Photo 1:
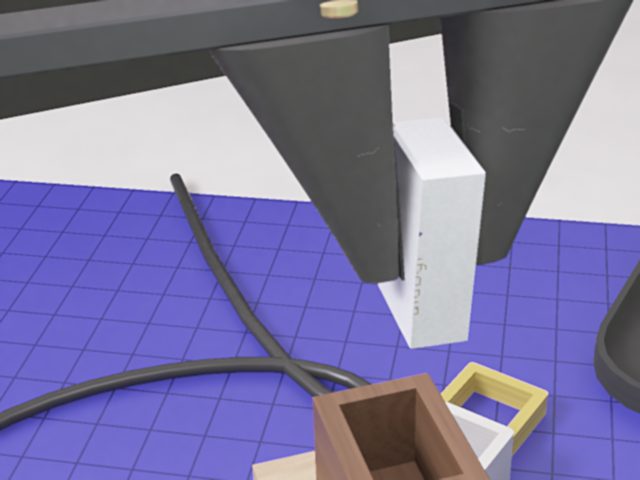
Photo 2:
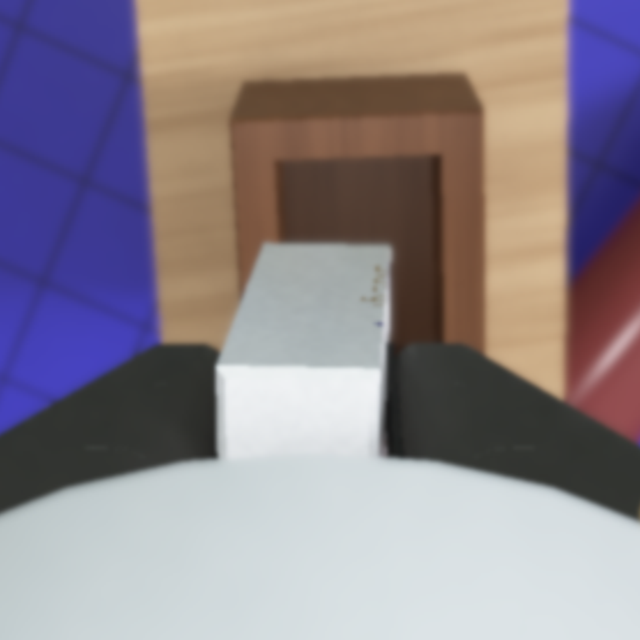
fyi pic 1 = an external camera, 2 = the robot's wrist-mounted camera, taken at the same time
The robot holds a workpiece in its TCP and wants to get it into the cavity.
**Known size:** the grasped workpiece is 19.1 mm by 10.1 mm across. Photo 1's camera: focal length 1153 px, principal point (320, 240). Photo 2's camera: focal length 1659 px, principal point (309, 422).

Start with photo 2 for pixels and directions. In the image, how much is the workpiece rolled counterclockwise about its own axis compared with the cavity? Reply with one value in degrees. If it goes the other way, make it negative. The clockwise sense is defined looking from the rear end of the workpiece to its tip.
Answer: -2

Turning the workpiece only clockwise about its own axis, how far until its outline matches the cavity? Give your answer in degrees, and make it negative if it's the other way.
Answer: -2

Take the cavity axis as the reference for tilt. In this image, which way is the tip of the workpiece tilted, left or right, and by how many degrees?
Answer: Right, 3 degrees

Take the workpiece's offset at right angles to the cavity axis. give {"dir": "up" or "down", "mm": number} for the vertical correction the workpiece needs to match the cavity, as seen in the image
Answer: {"dir": "down", "mm": 2}

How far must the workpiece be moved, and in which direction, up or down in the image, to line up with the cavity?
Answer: 2 mm down

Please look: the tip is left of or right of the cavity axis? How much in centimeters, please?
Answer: left, 0.3 cm

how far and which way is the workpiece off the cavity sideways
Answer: 3 mm left
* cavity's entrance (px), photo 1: (398, 437)
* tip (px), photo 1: (421, 314)
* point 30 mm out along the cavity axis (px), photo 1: (399, 310)
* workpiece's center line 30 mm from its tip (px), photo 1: (433, 163)
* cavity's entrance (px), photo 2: (361, 283)
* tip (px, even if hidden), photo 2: (326, 356)
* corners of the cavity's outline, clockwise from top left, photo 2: (274, 160), (441, 154), (445, 401), (286, 406)
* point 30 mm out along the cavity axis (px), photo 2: (367, 377)
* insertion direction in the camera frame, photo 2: [0.02, -0.34, 0.94]
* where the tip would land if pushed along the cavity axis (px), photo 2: (328, 266)
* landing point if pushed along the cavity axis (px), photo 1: (418, 440)

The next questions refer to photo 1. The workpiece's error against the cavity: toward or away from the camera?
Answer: Toward
